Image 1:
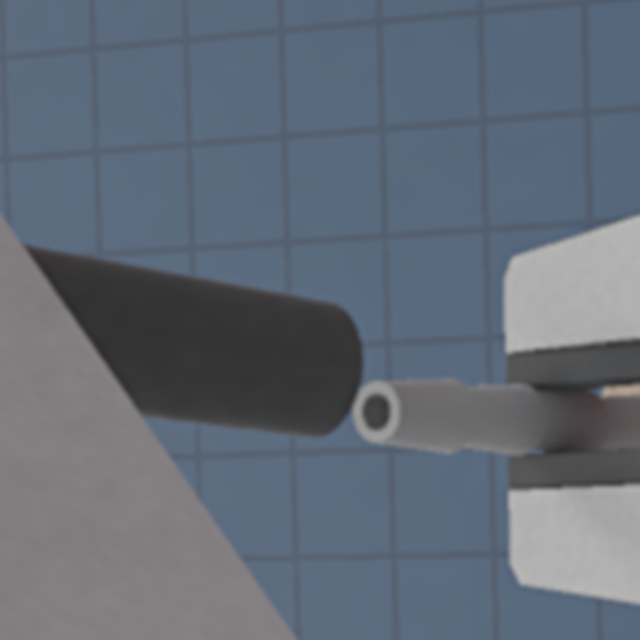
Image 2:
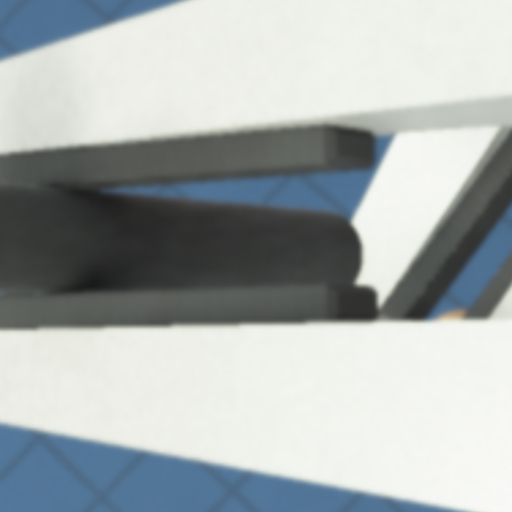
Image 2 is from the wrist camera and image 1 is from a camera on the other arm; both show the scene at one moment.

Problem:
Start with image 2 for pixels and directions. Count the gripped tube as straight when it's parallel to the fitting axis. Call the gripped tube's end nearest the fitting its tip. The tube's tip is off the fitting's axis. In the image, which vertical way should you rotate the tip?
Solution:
Down
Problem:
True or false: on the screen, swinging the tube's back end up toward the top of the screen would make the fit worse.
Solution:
False
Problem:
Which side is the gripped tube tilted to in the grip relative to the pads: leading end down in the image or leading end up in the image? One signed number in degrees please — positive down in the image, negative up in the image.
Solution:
0
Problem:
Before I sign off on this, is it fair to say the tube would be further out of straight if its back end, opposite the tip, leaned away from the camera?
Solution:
Yes
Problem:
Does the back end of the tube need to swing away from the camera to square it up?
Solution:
No
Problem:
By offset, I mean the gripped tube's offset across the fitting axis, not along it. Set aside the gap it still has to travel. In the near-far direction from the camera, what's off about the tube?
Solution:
It's too near the camera.
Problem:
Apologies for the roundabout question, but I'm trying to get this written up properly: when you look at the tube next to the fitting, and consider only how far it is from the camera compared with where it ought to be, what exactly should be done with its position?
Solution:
Move it farther from the camera
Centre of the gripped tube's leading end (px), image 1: (323, 370)
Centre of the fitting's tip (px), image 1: (376, 412)
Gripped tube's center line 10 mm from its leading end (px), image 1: (163, 345)
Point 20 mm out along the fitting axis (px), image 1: (117, 397)
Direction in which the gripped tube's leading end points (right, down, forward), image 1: [0.68, 0.06, 0.73]
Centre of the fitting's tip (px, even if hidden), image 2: (348, 335)
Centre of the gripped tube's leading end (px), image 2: (326, 256)
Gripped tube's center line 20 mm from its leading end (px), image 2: (177, 247)
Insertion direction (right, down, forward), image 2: [0.52, 0.08, 0.85]
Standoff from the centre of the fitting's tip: 11.1 mm
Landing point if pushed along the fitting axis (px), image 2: (377, 270)
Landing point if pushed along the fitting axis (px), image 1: (454, 380)
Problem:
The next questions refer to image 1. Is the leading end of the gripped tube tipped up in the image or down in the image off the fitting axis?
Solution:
Down
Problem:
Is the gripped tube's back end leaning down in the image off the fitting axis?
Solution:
No
